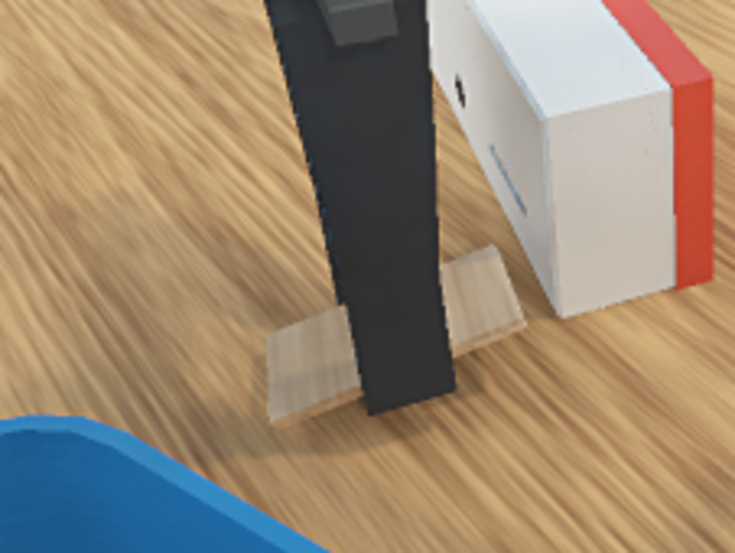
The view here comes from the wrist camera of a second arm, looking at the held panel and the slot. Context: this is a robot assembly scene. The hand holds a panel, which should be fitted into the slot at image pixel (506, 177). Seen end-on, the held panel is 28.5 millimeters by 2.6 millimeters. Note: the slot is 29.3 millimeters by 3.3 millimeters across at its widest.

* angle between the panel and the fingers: 101°
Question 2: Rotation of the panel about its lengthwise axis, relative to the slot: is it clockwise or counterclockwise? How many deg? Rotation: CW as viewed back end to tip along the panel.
counterclockwise, 7°
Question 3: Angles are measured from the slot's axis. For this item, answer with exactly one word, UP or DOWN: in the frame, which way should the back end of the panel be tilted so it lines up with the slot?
UP
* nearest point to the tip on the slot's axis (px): (463, 187)
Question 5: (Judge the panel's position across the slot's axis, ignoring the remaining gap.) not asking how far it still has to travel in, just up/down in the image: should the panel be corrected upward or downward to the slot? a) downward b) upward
b
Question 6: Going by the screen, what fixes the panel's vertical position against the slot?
Bring it higher
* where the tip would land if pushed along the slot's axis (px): (557, 270)
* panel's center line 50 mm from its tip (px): (269, 381)
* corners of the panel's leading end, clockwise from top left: (495, 243), (523, 317), (527, 327), (499, 253)
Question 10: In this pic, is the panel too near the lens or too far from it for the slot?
Too near
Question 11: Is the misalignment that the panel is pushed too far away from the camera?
No
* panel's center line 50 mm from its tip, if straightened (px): (256, 353)
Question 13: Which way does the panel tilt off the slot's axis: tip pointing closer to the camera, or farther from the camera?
closer
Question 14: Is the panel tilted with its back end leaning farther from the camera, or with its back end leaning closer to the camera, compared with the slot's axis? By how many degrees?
farther, 9°
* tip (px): (510, 283)
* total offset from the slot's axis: 38 mm
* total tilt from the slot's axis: 12°
